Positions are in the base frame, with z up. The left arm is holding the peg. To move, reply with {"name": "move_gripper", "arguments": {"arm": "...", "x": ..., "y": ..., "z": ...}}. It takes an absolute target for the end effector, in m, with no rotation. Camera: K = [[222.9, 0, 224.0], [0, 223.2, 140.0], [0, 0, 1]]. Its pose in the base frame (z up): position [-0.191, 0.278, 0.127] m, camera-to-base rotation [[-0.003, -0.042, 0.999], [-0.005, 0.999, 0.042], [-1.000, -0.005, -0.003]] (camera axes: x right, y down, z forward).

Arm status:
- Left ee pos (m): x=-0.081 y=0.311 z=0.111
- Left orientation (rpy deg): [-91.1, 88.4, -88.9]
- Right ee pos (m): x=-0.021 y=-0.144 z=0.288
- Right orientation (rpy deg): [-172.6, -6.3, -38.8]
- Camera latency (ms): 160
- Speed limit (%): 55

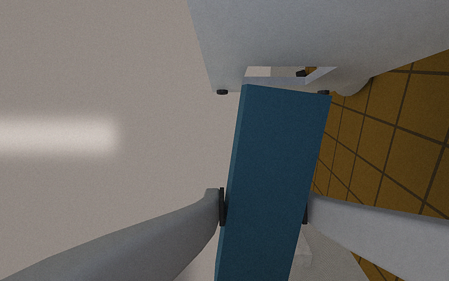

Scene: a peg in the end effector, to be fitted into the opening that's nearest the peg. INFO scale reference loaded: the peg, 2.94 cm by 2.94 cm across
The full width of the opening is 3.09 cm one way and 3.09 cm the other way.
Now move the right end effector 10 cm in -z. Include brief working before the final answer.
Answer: Now at x=-0.021 y=-0.144 z=0.288
Move by x=0.000 y=0.000 z=-0.100
x: -0.021 + 0.000 = -0.021
y: -0.144 + 0.000 = -0.144
z: 0.288 - 0.100 = 0.188
=> {"name": "move_gripper", "arguments": {"arm": "right", "x": -0.021, "y": -0.144, "z": 0.188}}
